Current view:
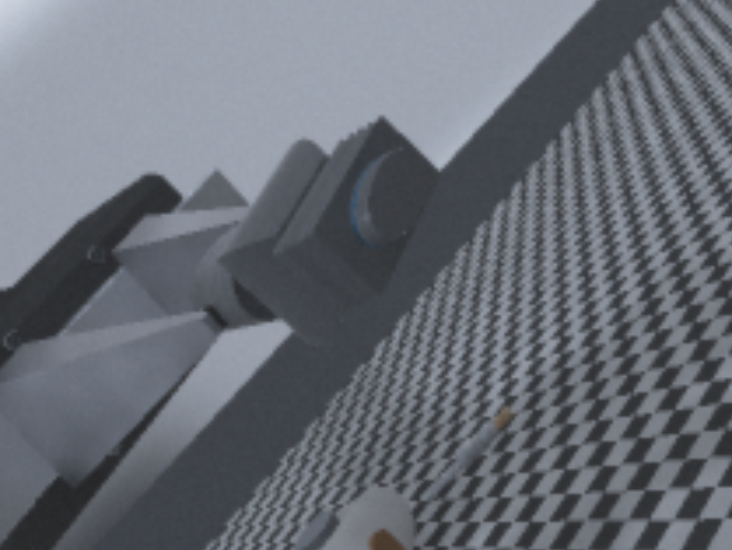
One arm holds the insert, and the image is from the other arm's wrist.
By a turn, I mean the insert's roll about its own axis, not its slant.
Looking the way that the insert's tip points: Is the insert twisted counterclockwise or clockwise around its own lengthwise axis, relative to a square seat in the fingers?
clockwise
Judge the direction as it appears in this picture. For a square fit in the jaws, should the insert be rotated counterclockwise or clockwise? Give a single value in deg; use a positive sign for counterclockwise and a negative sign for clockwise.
-6.6
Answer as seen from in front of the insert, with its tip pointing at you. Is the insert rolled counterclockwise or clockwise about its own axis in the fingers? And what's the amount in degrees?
counterclockwise, 6.6 degrees
